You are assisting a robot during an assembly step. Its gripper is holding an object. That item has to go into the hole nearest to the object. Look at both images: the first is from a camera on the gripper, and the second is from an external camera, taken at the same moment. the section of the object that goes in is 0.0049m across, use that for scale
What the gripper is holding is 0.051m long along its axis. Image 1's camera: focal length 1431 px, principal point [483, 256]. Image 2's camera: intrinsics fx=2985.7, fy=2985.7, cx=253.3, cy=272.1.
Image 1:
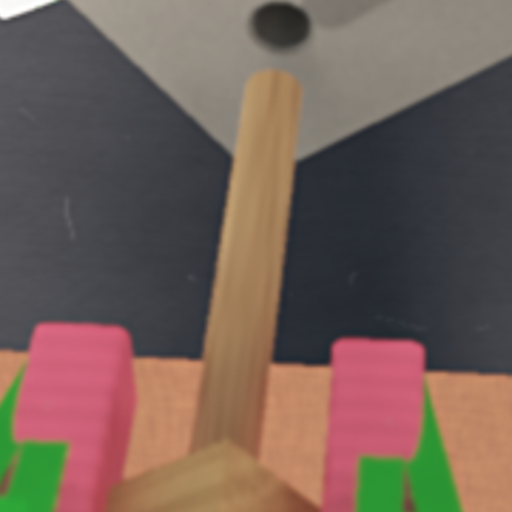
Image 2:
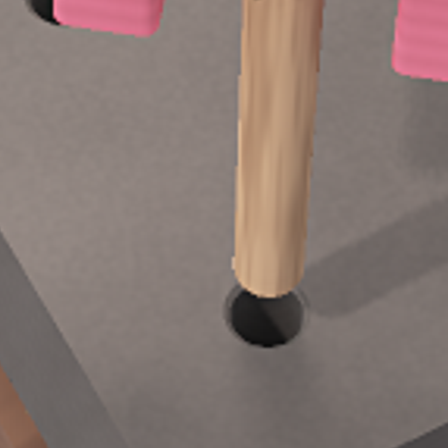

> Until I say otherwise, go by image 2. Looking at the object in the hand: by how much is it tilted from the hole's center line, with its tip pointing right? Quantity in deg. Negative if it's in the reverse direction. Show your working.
Tip at [269, 266]
20 mm back along its center line: [277, 108]
If it were straight, that would be at [279, 105]
The difference has a component of 1.4 px left
At about 15.51 px/mm, that's 1.4 / 15.51 = 0.1 mm
Its rear end leans asin(0.1 / 20) = 0° that way
So: 0
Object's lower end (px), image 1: [274, 91]
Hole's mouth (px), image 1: [281, 27]
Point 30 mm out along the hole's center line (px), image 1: [248, 275]
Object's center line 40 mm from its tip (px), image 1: [220, 479]
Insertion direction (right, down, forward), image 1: [-0.01, -0.74, 0.67]
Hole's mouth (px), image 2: [267, 311]
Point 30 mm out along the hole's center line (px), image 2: [282, 74]
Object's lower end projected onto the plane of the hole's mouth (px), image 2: [265, 321]
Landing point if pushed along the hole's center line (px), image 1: [281, 35]
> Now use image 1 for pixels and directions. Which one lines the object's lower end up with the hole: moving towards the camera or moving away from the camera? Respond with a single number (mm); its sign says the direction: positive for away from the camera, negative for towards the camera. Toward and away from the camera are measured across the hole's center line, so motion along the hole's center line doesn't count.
-0.8
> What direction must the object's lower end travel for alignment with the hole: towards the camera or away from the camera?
Towards
